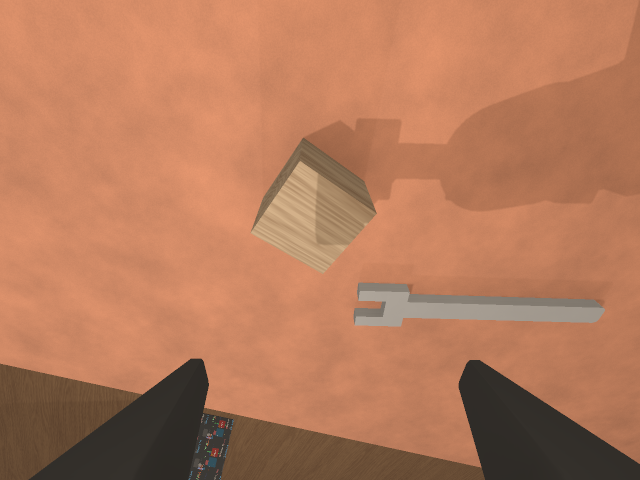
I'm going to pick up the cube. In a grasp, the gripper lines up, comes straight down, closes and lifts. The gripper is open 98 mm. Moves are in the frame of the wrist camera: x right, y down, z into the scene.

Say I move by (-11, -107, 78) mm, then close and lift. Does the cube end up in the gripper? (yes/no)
no

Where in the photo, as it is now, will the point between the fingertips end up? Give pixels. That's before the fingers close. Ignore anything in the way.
(312, 150)

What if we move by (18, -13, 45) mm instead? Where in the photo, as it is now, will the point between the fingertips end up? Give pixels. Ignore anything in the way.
(365, 311)

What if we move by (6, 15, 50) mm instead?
(342, 359)
